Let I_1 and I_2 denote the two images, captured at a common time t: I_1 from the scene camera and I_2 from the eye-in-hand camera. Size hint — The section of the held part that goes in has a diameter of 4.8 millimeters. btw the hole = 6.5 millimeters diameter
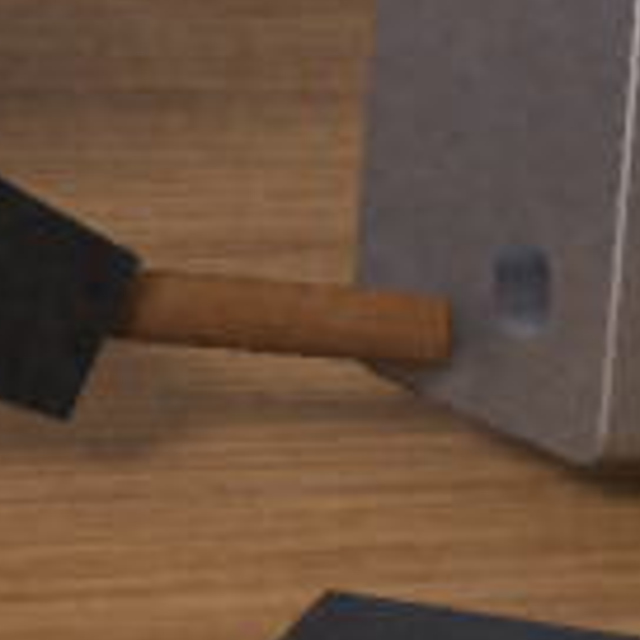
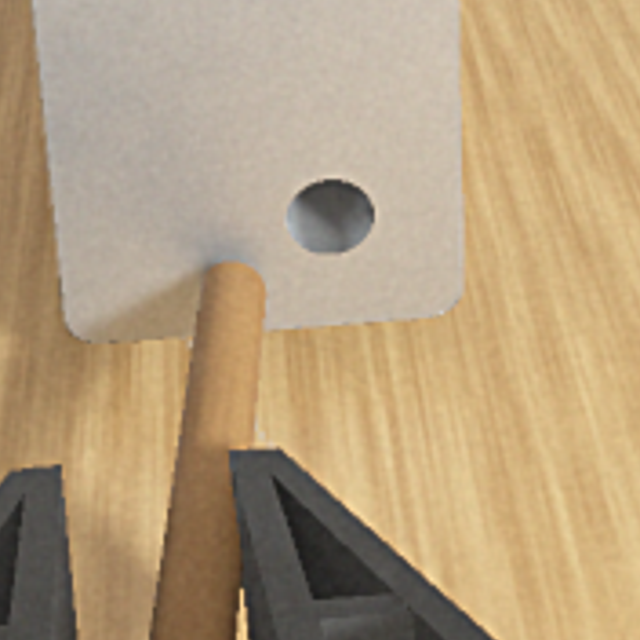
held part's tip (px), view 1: (433, 331)
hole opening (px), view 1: (521, 286)
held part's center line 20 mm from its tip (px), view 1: (142, 304)
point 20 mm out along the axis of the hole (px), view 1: (244, 299)
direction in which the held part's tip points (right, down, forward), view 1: [0.97, 0.10, 0.24]
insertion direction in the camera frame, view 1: [0.92, -0.03, 0.39]
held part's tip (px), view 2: (233, 290)
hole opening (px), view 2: (330, 217)
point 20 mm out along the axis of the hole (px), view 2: (385, 413)
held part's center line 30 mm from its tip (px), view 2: (198, 591)
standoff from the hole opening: 1.4 mm
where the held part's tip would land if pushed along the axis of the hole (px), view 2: (231, 278)
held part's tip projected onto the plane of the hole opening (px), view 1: (451, 330)
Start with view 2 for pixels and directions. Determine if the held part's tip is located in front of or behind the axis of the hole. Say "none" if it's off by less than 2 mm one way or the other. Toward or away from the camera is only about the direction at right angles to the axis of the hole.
behind
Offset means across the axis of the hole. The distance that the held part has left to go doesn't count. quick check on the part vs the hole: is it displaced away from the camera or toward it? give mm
away from the camera, 3.4 mm
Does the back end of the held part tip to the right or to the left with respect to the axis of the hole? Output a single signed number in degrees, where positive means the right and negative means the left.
-9.6
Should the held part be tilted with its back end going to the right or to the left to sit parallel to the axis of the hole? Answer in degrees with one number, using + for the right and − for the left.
9.6
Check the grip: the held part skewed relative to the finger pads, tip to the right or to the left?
right
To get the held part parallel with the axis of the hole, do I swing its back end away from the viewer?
yes
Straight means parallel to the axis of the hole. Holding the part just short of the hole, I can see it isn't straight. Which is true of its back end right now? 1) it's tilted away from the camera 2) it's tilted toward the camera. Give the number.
2
